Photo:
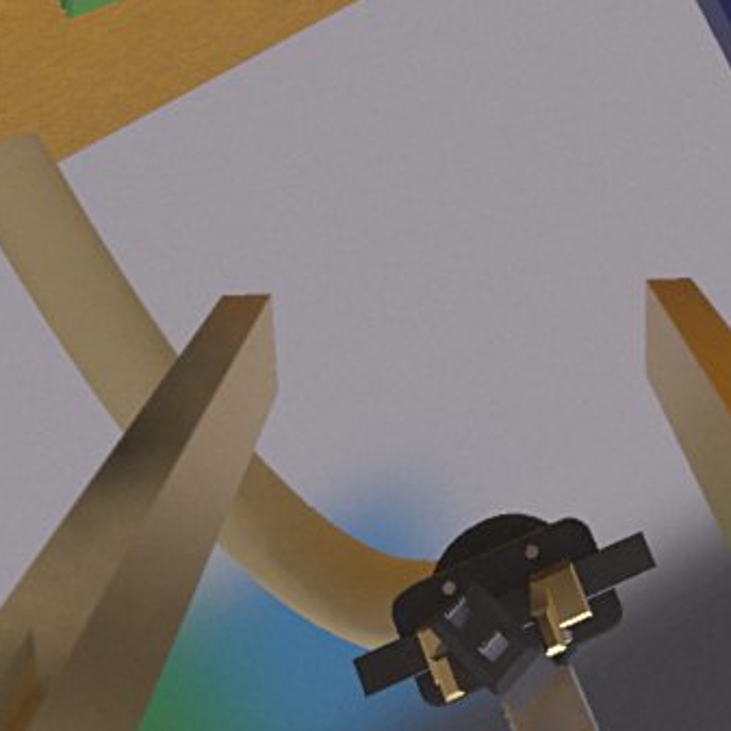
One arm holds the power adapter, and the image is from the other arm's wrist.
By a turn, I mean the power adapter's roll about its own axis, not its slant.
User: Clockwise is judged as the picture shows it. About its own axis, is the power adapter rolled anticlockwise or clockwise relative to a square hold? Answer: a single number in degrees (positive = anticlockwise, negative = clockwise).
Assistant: 25
